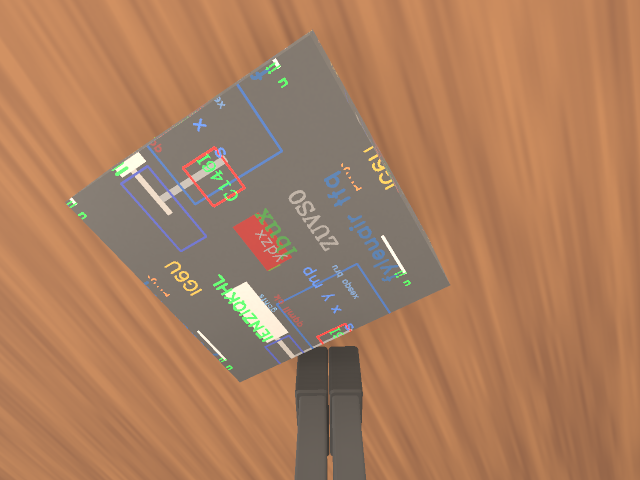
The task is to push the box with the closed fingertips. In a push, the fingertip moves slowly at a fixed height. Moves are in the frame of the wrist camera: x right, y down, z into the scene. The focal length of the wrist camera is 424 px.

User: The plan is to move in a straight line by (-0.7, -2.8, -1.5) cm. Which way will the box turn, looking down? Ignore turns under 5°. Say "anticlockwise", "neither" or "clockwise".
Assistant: neither

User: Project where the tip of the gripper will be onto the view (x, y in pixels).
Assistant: (302, 287)
